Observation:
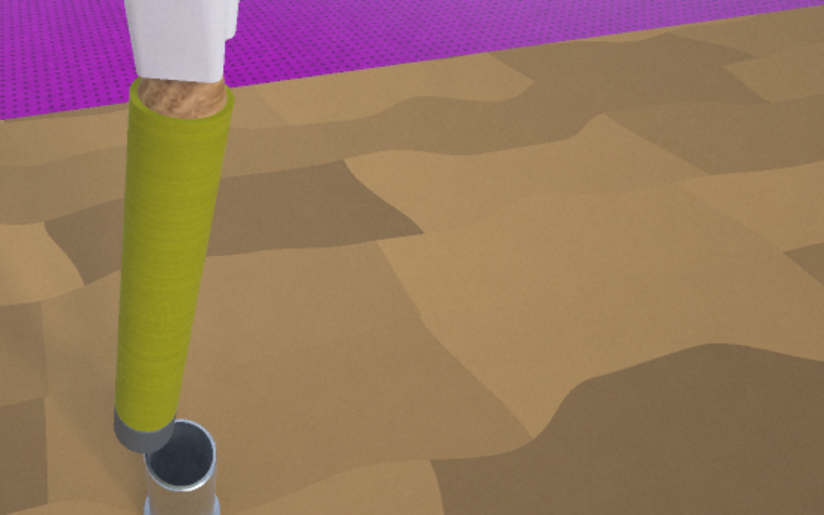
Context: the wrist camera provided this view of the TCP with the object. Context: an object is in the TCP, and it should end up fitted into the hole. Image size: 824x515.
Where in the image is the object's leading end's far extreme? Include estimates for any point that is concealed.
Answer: (142, 400)
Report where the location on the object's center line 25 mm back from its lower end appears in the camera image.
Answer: (148, 380)
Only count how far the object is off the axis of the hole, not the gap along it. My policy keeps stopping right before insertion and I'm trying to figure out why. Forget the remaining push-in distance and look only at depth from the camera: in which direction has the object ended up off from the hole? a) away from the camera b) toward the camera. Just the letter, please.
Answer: a
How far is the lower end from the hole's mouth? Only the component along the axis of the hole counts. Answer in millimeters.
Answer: 4.3 mm
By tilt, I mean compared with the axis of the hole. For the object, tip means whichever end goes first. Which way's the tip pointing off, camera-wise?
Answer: Away from the camera.
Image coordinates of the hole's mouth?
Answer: (180, 452)
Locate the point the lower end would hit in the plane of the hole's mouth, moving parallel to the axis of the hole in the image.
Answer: (144, 432)
